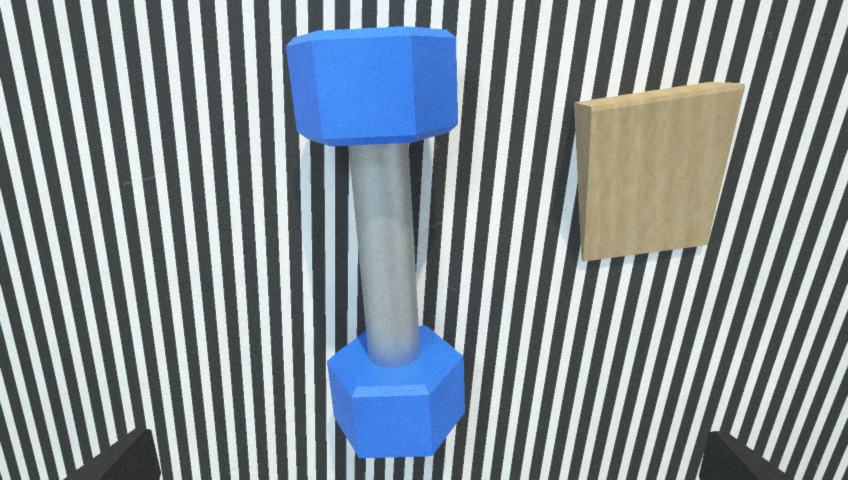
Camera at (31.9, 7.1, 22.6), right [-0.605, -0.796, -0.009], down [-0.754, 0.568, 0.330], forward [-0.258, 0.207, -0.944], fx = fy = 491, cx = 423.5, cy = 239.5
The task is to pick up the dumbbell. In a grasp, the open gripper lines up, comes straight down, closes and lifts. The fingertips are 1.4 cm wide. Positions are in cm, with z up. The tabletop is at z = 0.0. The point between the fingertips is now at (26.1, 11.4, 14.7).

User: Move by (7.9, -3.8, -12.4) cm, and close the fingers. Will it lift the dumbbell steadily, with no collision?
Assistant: No

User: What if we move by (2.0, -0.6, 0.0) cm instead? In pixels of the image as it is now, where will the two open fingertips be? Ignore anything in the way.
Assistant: (98, 366) and (684, 367)

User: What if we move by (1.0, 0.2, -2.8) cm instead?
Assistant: (179, 348) and (619, 349)

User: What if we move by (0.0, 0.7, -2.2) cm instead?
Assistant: (182, 400) and (630, 402)

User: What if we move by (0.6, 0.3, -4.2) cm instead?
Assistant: (213, 332) and (606, 333)

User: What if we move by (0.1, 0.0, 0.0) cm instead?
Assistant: (153, 449) and (701, 451)
